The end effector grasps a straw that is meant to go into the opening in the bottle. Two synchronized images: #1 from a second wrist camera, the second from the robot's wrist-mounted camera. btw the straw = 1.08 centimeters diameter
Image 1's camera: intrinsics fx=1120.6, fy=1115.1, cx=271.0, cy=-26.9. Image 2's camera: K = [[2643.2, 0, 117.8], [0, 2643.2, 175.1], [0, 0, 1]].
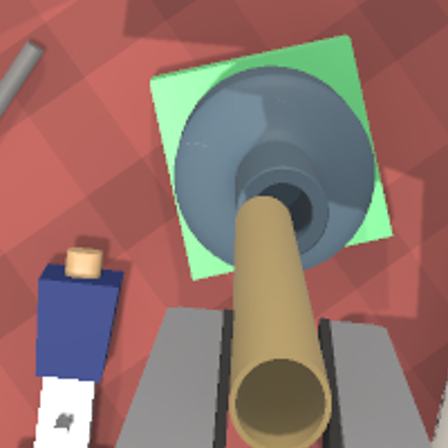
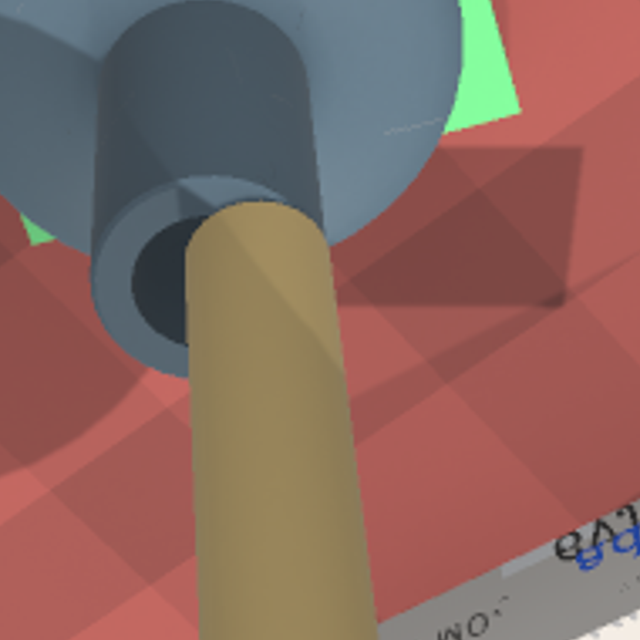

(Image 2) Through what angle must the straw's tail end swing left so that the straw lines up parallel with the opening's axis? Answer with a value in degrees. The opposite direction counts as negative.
1
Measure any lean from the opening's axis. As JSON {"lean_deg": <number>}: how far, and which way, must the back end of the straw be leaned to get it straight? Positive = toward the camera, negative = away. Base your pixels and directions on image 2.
{"lean_deg": 2}
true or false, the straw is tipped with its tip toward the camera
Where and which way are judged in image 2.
true
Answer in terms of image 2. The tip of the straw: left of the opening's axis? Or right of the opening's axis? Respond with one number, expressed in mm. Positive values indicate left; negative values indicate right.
-3.6
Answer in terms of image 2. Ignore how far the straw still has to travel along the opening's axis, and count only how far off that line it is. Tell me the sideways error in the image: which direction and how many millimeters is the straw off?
Right, 3.6 mm
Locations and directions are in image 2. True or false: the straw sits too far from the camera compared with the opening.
False
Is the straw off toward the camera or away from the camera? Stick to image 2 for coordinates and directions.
toward the camera
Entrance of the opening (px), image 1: (282, 213)
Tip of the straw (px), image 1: (263, 224)
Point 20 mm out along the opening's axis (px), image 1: (287, 238)
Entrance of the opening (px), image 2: (209, 283)
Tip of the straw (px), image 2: (257, 263)
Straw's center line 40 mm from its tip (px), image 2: (286, 617)
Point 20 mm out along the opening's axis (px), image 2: (214, 435)
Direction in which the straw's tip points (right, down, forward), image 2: [0.00, -0.51, 0.86]
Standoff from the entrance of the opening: 0.8 mm
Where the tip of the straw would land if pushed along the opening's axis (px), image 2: (256, 257)
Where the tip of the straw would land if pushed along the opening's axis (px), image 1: (263, 223)
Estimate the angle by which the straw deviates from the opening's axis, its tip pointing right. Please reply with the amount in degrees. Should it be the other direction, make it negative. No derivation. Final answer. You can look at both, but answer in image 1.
1
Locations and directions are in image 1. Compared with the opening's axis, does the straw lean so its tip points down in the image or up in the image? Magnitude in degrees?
Down, 2°
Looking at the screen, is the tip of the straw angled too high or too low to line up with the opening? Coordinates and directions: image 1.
Too low
